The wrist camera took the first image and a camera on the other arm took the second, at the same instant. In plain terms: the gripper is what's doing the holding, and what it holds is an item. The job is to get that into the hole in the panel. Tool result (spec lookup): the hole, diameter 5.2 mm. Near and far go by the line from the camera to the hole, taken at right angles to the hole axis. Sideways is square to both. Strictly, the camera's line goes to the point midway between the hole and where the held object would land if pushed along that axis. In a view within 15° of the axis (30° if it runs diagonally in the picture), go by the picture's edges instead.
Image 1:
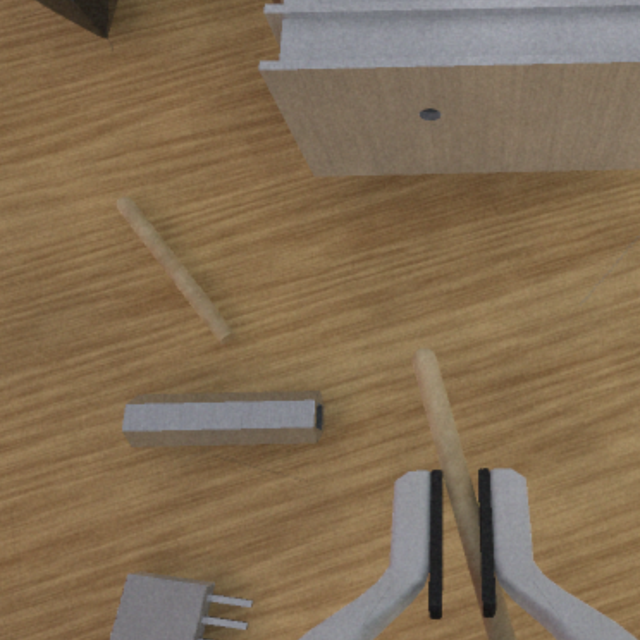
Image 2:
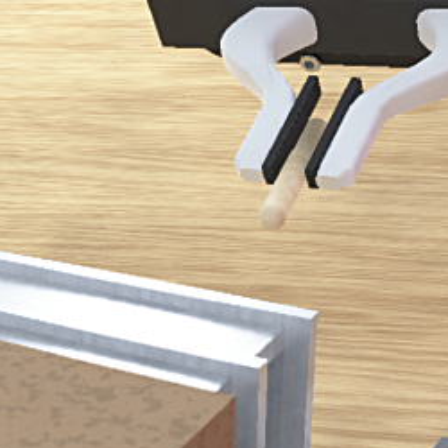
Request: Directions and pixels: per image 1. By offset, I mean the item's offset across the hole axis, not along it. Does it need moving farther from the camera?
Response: Yes.

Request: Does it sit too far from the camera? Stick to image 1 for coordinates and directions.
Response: No.

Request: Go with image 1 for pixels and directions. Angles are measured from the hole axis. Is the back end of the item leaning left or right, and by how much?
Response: Right, 15.3°

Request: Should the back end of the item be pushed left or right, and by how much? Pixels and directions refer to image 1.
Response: Left, 15.3°

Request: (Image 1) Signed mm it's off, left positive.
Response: 2.0 mm

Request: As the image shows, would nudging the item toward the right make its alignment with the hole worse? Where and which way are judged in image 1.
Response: No
